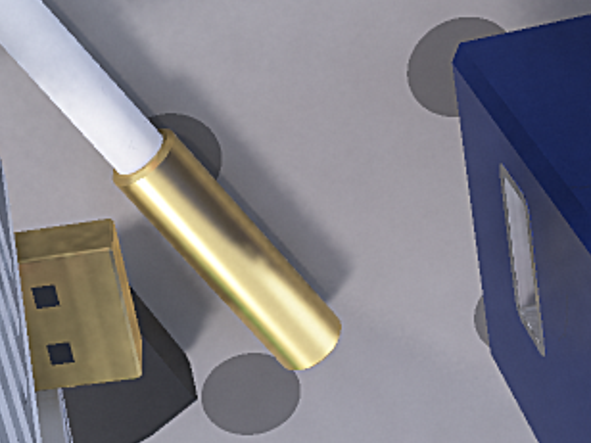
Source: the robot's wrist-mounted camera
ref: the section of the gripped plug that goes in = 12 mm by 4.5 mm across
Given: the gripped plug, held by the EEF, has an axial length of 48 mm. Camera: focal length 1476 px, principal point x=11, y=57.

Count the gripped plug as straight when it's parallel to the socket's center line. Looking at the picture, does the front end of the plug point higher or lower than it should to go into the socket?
lower

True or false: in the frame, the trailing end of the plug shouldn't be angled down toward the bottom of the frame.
False

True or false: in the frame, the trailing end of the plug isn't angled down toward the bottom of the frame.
True

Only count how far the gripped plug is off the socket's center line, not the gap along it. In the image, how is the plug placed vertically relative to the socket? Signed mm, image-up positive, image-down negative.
+3.3 mm

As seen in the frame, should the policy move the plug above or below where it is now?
Below

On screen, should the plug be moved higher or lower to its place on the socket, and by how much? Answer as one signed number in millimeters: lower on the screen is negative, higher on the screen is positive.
-3.3 mm

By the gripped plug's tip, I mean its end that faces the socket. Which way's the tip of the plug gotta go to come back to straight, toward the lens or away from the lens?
Away
